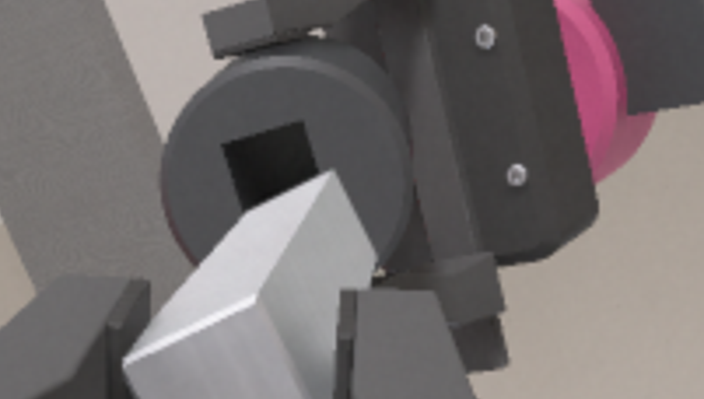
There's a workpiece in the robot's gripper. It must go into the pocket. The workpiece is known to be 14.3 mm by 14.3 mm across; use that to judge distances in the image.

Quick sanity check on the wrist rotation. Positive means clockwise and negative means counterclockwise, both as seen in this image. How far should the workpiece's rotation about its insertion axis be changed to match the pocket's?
10°

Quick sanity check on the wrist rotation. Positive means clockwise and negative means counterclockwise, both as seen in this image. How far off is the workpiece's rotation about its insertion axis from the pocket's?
-10°

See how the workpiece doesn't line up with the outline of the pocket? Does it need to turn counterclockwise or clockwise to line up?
clockwise

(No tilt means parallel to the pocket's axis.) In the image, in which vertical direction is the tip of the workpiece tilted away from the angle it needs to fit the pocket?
Down

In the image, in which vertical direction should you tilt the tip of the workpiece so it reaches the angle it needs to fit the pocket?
Up

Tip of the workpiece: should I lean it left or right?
Left.

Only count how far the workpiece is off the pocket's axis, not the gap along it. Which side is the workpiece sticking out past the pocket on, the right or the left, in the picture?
right

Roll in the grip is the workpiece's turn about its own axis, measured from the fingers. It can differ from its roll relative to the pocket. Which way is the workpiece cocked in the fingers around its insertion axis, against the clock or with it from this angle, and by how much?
Against the clock, 29°

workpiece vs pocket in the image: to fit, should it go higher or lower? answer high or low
low

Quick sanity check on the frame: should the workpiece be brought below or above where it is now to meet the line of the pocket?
Below

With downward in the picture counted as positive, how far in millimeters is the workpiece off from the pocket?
-2.8 mm
